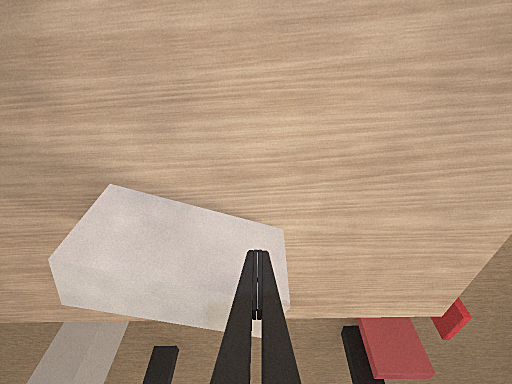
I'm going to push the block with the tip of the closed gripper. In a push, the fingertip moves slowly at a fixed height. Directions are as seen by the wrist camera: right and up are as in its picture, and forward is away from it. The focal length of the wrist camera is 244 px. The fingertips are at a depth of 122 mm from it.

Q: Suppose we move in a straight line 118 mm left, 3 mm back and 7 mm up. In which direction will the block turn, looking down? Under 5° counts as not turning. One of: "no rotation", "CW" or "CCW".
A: no rotation

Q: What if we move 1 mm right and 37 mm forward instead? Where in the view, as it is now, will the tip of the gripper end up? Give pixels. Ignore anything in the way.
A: (258, 240)
